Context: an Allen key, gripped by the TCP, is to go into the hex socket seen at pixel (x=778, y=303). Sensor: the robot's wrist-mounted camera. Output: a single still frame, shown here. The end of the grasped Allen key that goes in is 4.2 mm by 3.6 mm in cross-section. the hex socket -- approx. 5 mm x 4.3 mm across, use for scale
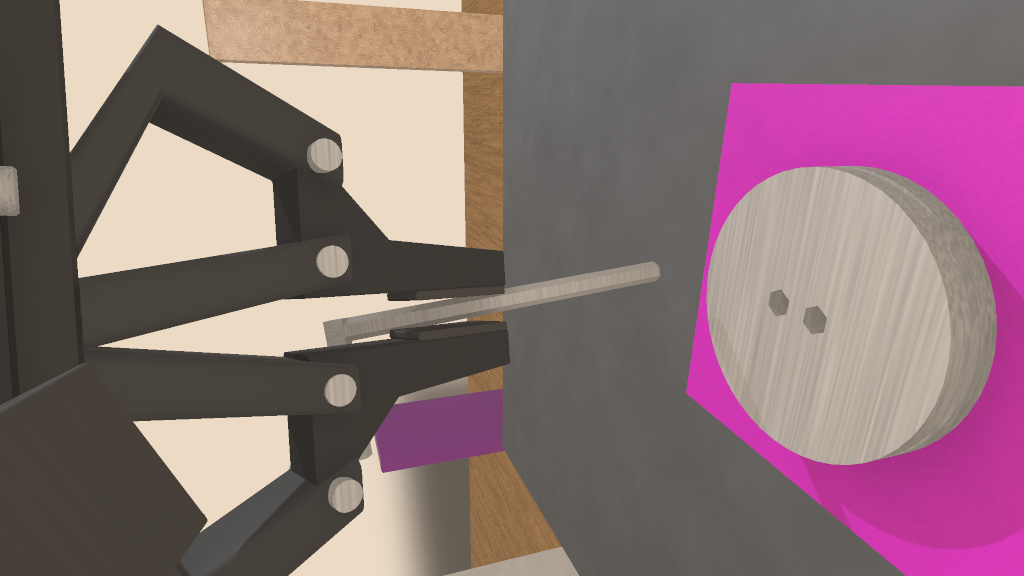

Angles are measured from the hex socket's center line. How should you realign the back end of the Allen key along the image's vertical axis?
Tilt it up
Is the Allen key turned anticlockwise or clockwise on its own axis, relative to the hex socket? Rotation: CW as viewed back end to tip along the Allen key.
Anticlockwise
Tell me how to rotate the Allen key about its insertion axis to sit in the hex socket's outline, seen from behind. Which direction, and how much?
Clockwise, 19 degrees
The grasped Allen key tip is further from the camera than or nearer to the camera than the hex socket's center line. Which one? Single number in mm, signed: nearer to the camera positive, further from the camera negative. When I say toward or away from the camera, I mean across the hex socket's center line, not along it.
-24
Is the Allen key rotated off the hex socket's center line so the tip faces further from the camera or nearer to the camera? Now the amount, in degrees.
Nearer, 1 degree
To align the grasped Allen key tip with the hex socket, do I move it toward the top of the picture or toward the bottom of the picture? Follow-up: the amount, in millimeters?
Down, 8 mm
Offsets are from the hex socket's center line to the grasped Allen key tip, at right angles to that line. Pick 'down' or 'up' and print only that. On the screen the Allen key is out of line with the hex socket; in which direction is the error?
up
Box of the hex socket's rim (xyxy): [768, 289, 788, 316]
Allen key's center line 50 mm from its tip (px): (419, 316)
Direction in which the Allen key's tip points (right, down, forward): [0.94, -0.17, 0.30]
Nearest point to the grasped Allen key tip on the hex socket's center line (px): (736, 307)
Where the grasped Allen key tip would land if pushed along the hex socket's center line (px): (691, 267)
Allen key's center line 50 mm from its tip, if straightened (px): (416, 290)
